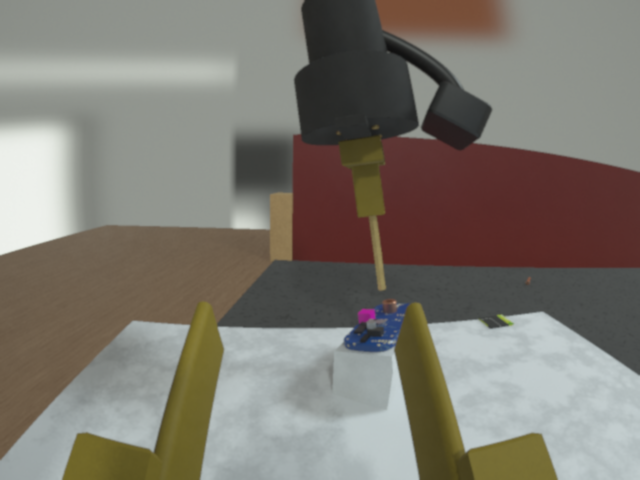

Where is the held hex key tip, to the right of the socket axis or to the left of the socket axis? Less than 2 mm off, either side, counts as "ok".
left

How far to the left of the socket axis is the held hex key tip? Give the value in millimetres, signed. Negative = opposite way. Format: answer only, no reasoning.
4.4

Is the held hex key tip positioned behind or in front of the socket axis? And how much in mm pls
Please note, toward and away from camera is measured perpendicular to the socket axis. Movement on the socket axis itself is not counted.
Can't tell exactly from this view: somewhere between 9.0 mm in front and 1.0 mm behind. A closer look or another angle would help.

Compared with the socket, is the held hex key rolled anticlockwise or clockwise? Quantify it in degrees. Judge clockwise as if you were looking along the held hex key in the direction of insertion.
Can't tell exactly from this view: somewhere between 4 degrees clockwise and 55 degrees anticlockwise. A closer look or another angle would help.
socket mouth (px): [389, 301]
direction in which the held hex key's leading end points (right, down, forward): [0.16, 0.98, 0.15]
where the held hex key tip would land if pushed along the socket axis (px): [383, 303]
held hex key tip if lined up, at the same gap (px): [387, 287]
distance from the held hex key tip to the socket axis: 5.6 mm
